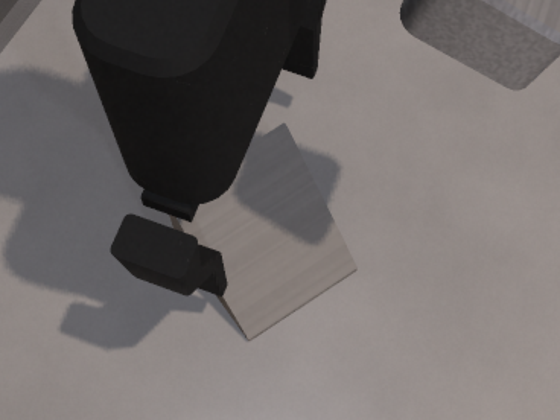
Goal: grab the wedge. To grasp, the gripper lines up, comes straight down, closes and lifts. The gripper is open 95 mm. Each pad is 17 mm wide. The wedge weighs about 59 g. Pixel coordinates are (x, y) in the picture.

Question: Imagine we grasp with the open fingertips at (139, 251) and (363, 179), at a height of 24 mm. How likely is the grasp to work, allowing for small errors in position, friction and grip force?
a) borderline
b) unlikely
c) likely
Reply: c
